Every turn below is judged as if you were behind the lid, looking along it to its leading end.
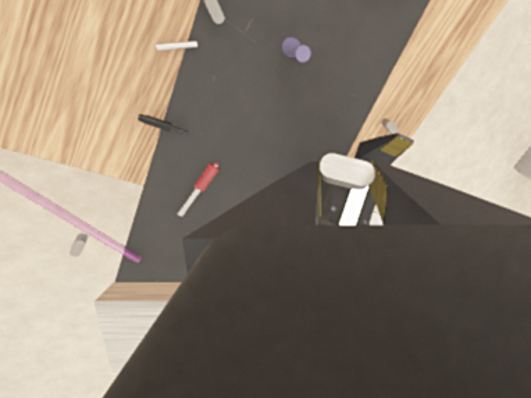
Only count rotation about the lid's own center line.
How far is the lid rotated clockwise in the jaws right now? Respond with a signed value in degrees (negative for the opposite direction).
15
